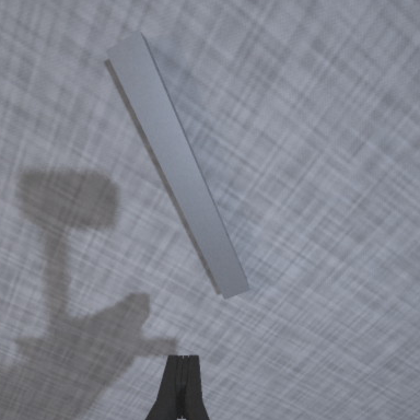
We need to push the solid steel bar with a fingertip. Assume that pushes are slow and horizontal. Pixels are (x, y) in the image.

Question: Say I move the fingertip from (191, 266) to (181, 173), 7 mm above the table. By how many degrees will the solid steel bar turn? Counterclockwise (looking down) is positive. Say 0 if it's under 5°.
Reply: 0
